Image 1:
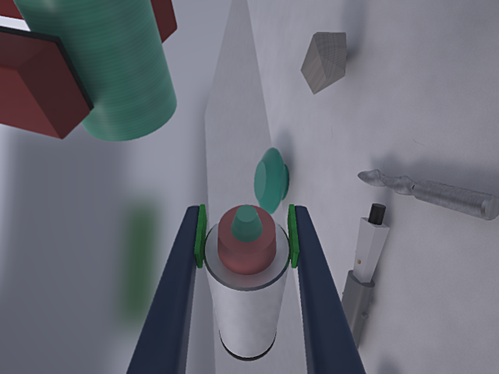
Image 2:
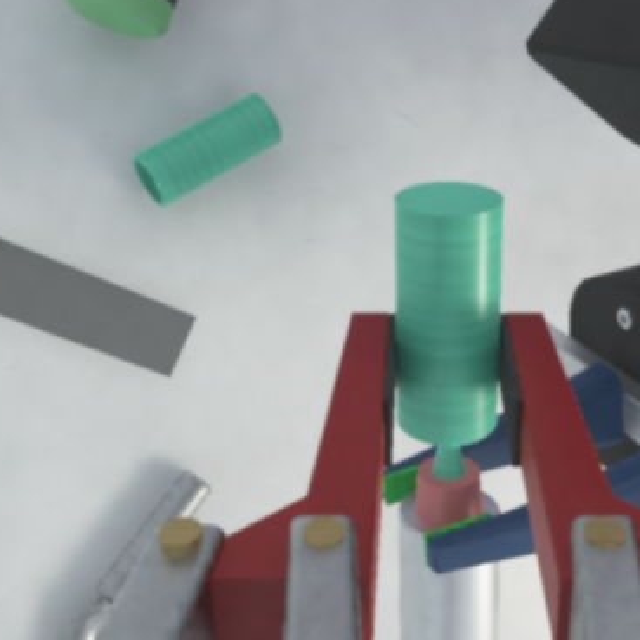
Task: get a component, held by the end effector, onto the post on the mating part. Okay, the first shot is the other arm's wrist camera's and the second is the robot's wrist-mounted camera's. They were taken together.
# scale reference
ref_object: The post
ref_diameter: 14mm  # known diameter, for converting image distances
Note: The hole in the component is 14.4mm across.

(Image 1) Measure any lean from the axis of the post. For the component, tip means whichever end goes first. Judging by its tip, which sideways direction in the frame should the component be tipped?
Left

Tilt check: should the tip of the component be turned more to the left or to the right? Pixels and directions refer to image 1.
left

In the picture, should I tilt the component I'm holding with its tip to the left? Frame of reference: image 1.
Yes

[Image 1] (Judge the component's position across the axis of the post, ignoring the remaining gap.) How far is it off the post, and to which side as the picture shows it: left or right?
18.0 mm to the left

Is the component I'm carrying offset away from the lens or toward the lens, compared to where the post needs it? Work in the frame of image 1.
It's offset away from the lens.

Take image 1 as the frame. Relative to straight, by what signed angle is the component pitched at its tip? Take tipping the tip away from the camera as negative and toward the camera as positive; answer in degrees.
+2°
